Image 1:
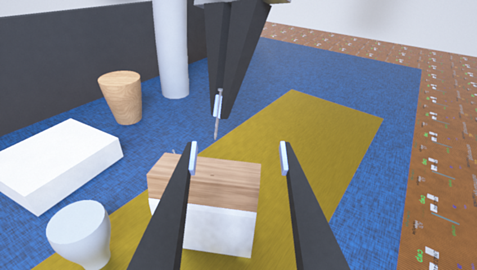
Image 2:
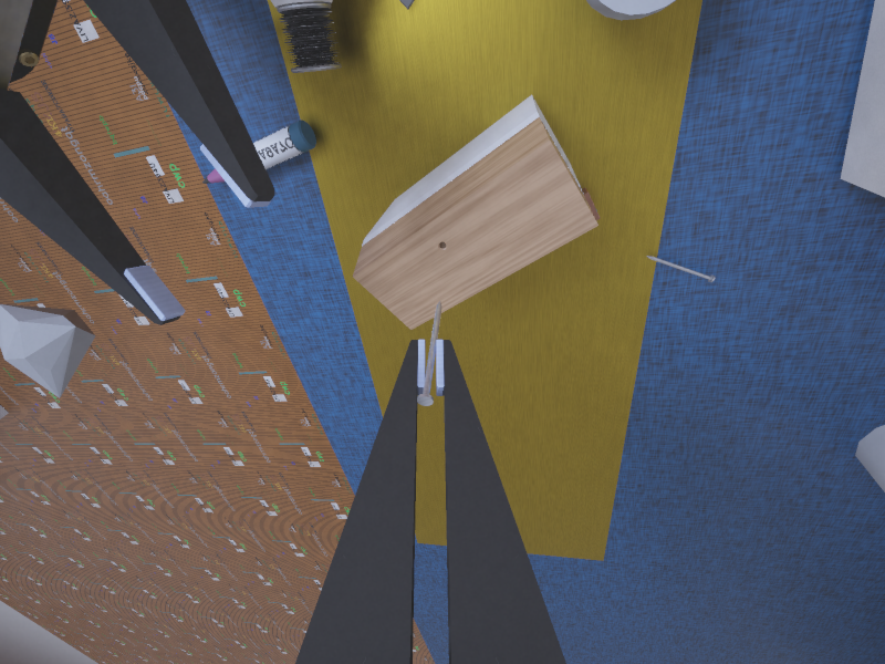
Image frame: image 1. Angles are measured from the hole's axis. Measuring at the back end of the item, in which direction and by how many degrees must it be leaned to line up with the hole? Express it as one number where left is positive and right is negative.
+4.5°
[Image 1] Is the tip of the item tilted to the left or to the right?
The tip is tilted to the left.
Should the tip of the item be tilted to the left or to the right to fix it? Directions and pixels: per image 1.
The tip should be tilted to the right.
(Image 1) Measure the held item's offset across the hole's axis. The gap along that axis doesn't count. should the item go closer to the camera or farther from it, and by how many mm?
closer to the camera, 1.1 mm
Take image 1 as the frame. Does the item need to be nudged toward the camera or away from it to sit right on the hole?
Toward it
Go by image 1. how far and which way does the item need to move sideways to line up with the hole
1.4 mm left
